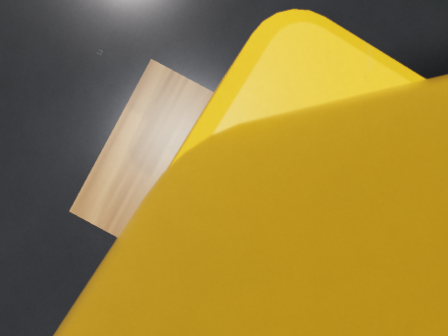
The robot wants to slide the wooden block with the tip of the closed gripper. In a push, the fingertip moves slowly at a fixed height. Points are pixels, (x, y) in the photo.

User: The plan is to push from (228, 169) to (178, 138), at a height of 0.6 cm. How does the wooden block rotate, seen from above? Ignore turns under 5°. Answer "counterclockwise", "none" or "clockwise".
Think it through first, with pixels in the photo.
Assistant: In the photo, it goes mostly left.
The center of mass is at (149, 153).
The push's line passes above the center of mass.
Pushing left, above the center of mass, turns it counterclockwise.
Answer: counterclockwise
